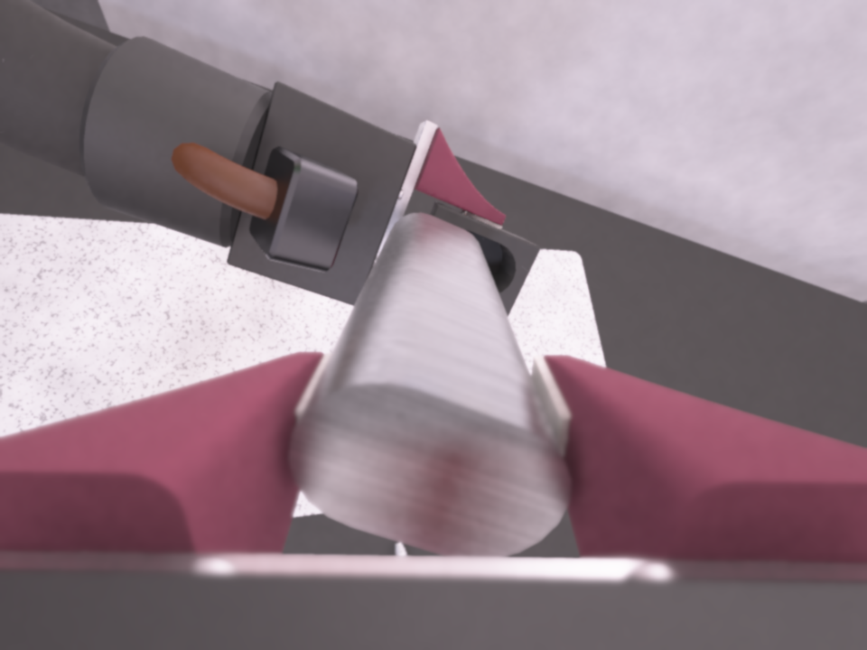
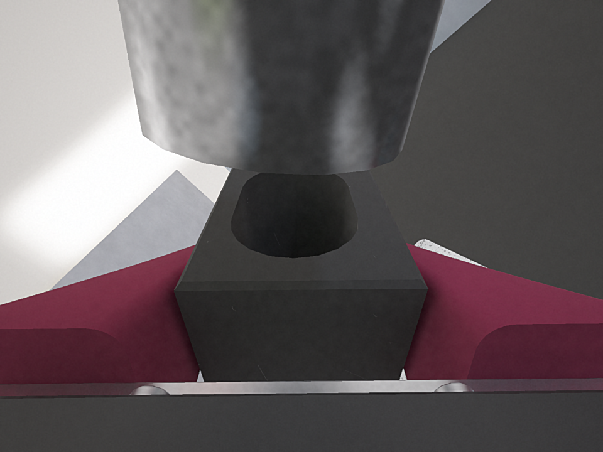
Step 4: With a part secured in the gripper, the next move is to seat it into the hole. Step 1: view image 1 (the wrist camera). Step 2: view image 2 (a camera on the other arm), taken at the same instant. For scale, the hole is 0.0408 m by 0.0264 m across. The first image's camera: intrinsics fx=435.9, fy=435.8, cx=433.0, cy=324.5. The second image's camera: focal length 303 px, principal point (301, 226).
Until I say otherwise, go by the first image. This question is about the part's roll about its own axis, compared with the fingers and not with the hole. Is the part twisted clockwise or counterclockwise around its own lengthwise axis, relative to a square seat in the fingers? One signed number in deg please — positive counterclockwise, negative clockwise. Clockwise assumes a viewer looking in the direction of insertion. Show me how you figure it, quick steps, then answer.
Across its tip, its midline runs from (390, 232) to (478, 270)
Square in the fingers, that would run from (387, 251) to (483, 252)
So it's rolled about 23° clockwise
=> -23
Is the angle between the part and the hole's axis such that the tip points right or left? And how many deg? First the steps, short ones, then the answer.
Tip at (435, 251)
50 mm back along its center line: (434, 291)
If it were straight, that would be at (438, 274)
The difference has a component of 4.0 px left
At about 3.26 px/mm, that's 4.0 / 3.26 = 1.2 mm
Its tail end leans asin(1.2 / 50) = 1° that way, so its tip points right
=> 1° right
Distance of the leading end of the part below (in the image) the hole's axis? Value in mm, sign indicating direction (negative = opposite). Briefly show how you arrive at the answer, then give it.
Tip at (435, 251), hole at (474, 263)
Gap along the axis ≈ 24.7 mm
Pushed straight in, it lands at (433, 244)
Its miss has a component of 19.3 px up in the image
Scale that way ≈ 2.13 px/mm
Offset = 19.3 / 2.13 = 9.1 mm
=> -9.1
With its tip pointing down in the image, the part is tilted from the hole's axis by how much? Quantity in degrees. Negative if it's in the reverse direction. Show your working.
Tip at (435, 251)
50 mm back along its center line: (434, 291)
If it were straight, that would be at (438, 274)
The difference has a component of 17.0 px down in the image
At about 3.21 px/mm, that's 17.0 / 3.21 = 5.3 mm
Its tail end leans asin(5.3 / 50) = 6° that way, so its tip points up in the image
=> -6
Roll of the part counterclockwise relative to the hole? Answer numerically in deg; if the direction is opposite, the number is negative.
-1
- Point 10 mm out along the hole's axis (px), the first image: (476, 267)
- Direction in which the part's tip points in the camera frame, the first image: [0.01, -0.40, 0.92]
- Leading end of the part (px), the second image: (281, 110)
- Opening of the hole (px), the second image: (295, 201)
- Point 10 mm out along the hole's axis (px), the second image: (294, 159)
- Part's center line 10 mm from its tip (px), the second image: (287, 14)
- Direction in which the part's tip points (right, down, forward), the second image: [-0.10, 0.84, 0.53]
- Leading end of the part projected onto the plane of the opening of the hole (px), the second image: (287, 261)
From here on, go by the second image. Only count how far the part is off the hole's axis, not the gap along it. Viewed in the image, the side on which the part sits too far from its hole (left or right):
Left
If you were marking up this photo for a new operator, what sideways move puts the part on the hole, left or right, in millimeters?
Right, 1.8 mm
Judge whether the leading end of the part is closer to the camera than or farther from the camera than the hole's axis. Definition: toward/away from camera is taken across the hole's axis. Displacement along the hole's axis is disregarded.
Closer
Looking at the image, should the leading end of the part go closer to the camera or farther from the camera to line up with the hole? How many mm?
21.2 mm farther
